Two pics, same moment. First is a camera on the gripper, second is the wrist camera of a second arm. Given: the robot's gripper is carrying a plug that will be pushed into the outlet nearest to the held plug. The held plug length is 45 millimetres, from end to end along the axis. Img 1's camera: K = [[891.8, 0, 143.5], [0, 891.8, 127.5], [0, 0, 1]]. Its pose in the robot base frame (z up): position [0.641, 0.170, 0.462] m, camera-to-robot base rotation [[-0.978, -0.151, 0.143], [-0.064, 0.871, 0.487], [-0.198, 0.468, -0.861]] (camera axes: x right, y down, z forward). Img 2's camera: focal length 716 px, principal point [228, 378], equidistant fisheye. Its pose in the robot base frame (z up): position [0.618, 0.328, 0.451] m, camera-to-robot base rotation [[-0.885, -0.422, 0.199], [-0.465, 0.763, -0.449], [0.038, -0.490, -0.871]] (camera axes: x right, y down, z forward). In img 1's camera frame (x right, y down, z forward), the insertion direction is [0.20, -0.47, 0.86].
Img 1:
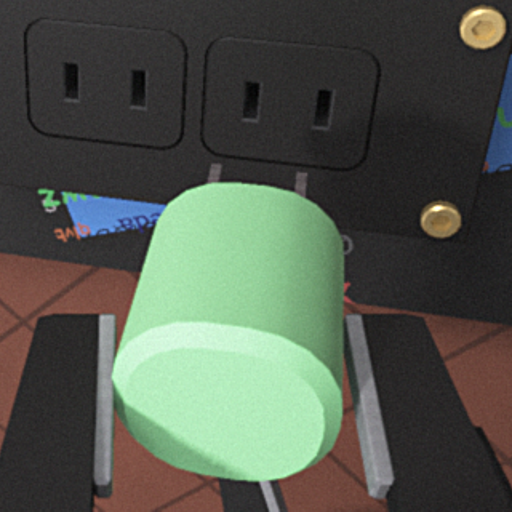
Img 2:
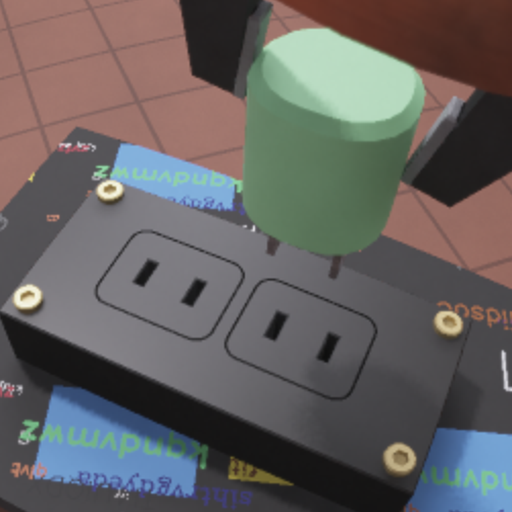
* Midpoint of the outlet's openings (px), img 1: [286, 105]
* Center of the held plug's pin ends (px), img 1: [258, 184]
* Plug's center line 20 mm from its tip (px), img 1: [244, 268]
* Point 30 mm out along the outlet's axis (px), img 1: [274, 195]
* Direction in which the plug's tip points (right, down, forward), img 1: [0.19, -0.51, 0.84]
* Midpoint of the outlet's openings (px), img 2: [302, 336]
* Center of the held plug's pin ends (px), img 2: [306, 255]
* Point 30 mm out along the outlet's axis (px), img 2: [322, 250]
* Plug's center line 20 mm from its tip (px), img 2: [319, 186]
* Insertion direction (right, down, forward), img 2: [-0.04, 0.49, 0.87]
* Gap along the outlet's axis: 2.70 cm
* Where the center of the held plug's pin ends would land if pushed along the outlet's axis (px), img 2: [290, 332]
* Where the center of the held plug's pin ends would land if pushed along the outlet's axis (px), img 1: [271, 104]
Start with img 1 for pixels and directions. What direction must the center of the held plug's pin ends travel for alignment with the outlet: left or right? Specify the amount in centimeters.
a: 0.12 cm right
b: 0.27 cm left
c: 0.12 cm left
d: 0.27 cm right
d
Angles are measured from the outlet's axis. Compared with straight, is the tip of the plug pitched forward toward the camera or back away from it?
The tip is pitched forward toward the camera.
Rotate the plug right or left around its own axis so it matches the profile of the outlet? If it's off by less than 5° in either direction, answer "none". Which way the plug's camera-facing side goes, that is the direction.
none
